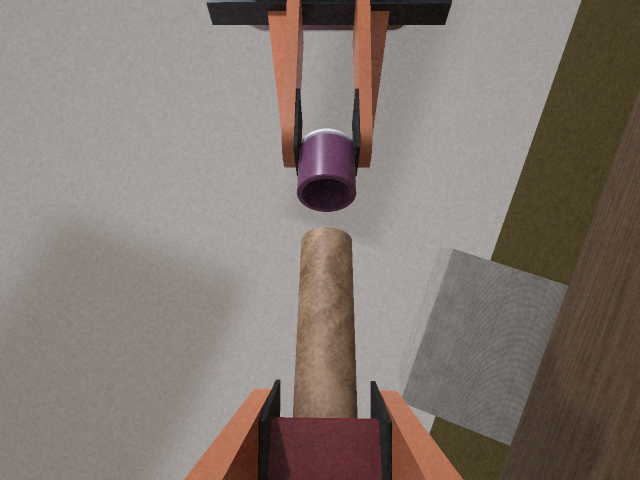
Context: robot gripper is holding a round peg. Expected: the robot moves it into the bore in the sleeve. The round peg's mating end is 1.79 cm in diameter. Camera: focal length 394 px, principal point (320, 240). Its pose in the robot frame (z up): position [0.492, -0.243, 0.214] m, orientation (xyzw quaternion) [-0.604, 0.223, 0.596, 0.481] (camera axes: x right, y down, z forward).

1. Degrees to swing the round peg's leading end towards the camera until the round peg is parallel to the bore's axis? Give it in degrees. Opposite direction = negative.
0
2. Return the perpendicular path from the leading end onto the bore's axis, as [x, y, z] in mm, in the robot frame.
[0.1, -0.1, 0.2]
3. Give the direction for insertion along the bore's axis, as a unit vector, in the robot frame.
[0.45, 0.83, 0.34]
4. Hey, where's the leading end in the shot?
(326, 241)
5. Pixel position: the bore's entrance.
(326, 194)
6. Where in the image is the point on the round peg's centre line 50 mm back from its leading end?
(325, 389)
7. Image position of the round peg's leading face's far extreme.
(326, 254)
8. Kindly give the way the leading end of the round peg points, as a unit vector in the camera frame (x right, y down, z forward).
[0.02, -0.85, 0.53]
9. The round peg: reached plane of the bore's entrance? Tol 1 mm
No
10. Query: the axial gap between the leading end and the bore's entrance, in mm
21 mm
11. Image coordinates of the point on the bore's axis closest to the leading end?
(325, 241)
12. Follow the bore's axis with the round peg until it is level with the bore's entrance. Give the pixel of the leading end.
(327, 195)
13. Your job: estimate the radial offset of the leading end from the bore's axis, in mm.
0 mm
